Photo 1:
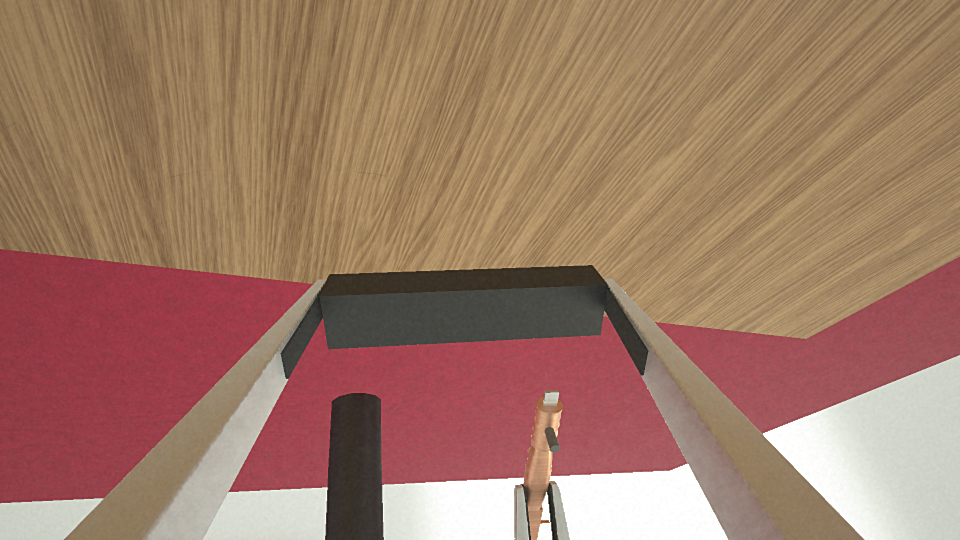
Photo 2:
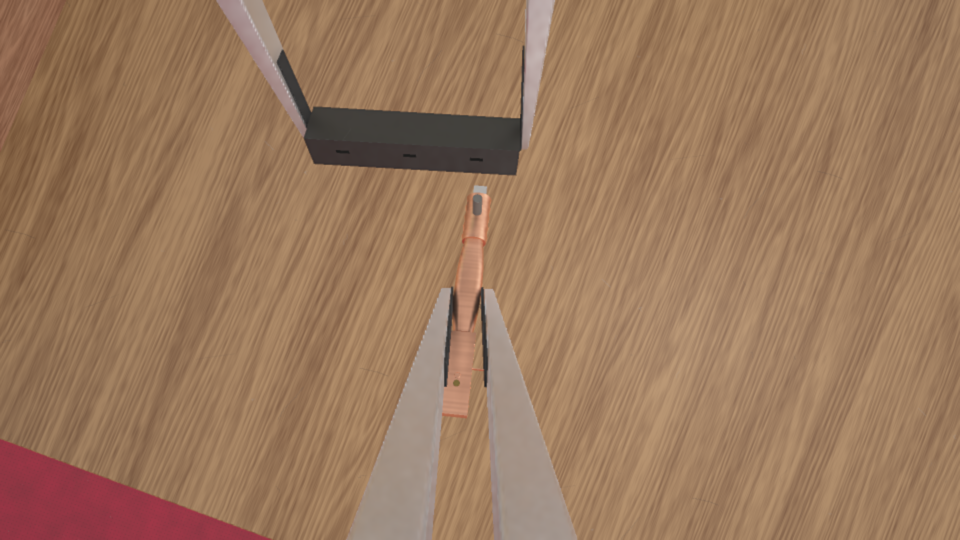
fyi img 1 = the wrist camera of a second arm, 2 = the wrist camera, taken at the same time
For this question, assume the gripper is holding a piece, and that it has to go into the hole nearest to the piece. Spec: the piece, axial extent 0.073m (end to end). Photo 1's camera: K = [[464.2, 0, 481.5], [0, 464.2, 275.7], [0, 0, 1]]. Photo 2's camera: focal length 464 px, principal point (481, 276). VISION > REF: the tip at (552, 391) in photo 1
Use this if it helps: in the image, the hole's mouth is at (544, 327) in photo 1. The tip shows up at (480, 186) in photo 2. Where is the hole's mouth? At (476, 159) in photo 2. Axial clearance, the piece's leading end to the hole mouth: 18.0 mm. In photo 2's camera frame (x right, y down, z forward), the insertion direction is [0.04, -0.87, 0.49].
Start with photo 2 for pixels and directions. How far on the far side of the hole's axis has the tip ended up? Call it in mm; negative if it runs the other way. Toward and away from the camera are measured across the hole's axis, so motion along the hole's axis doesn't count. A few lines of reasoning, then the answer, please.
Photo 2: tip at (480, 186), hole at (476, 159)
Photo 1: tip at (552, 391), hole at (544, 327)
Let g be the gap along the axis, d the offset away from photo 2's camera, and s the offset to the right in photo 2
s ≈ 2.0 mm
In photo 2 it looks 8.5 mm out along the axis: 0.73 g + 0.68 d - 0.01 s = 8.5
In photo 1 it looks 18.4 mm out along the axis: 0.85 g - 0.5 d - 0.15 s = 18.4
Solving: g = 18.0 mm, d = -6.8 mm
So: -6.8
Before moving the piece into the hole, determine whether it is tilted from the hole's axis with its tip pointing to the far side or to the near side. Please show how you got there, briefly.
Tip at (480, 186)
50 mm back along its center line: (463, 331)
If it were straight, that would be at (472, 329)
The difference has a component of 2.5 px to the far side
At about 1.4 px/mm, that's 2.5 / 1.4 = 1.8 mm
Its rear end leans asin(1.8 / 50) = 2° that way, so its tip points to the near side
So: near side
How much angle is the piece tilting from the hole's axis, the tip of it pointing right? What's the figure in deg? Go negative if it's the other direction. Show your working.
Tip at (480, 186)
50 mm back along its center line: (463, 331)
If it were straight, that would be at (472, 329)
The difference has a component of 9.1 px left
At about 3.65 px/mm, that's 9.1 / 3.65 = 2.5 mm
Its rear end leans asin(2.5 / 50) = 3° that way, so its tip points right
So: 3
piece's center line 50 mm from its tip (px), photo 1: (532, 503)
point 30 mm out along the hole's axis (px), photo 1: (537, 407)
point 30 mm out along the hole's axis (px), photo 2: (471, 228)
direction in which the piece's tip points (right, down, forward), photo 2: [0.10, -0.88, 0.46]
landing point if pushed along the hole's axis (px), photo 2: (482, 146)
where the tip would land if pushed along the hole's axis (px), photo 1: (557, 340)
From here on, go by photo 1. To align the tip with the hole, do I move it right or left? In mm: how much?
left, 4.0 mm
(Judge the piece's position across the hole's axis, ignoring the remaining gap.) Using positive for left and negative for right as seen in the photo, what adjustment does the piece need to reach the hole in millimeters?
+4.0 mm
